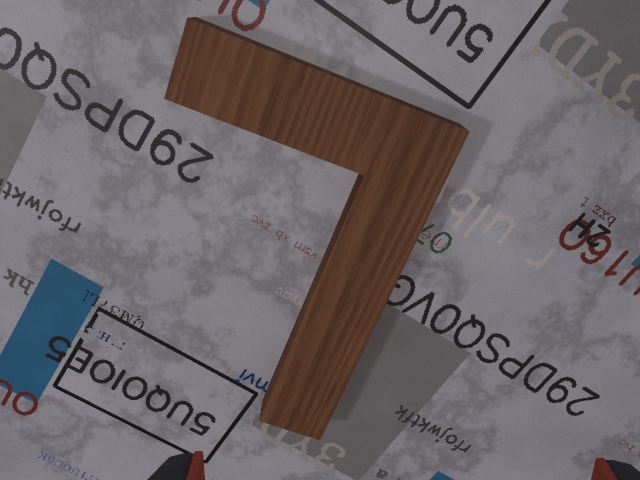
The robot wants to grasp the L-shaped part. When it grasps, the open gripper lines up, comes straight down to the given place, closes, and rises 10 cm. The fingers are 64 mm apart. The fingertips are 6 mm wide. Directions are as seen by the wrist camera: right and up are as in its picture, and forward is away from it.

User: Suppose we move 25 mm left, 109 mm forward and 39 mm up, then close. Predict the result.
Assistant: A finger hits the L-shaped part on the way in.

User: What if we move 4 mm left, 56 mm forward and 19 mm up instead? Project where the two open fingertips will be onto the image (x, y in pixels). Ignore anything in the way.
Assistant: (230, 311) and (476, 315)

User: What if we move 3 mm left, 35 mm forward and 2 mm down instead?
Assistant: (220, 415) and (505, 420)

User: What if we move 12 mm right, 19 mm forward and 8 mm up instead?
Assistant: (285, 390) and (609, 395)

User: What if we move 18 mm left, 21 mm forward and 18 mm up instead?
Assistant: (134, 335) and (452, 340)
